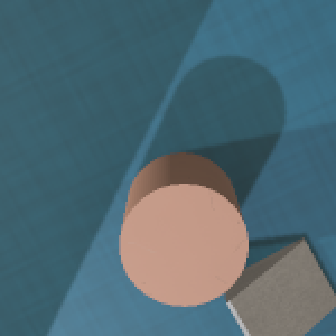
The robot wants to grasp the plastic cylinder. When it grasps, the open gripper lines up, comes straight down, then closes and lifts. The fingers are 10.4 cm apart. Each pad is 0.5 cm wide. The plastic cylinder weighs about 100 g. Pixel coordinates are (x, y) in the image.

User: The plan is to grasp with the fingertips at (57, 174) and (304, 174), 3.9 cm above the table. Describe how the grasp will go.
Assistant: A finger catches its edge, and pushes it aside.
